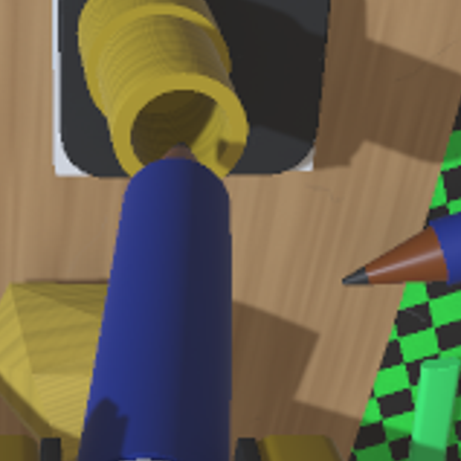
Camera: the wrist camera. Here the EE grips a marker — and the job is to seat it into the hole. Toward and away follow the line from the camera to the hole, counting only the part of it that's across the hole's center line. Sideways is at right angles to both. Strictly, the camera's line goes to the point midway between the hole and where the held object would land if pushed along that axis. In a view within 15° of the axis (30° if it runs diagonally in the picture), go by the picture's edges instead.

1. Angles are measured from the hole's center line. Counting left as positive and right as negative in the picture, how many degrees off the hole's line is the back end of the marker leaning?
8.2°
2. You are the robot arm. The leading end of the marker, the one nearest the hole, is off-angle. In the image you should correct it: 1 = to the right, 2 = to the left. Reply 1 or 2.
2
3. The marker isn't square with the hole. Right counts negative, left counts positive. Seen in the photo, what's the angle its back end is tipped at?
8.2°
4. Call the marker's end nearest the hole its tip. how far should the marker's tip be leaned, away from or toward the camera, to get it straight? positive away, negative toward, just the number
-8.8°
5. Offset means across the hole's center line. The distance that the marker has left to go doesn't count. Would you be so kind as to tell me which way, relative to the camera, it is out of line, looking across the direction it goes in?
Away from the camera
